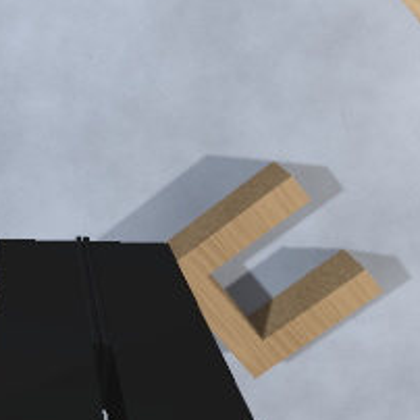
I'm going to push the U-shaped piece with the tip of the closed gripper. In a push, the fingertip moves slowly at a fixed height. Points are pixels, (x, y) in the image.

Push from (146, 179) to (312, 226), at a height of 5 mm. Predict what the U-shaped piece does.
It slides, and turns clockwise by about 40° (seen from above).
